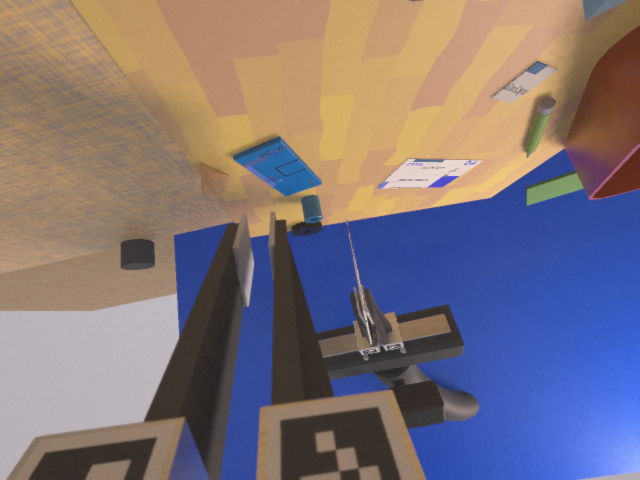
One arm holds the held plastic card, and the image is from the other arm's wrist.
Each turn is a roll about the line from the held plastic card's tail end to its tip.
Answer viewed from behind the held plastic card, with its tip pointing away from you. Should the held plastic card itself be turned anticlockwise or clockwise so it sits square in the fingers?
Clockwise
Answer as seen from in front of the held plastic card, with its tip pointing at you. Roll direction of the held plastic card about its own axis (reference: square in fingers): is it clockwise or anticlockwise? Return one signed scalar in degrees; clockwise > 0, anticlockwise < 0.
2
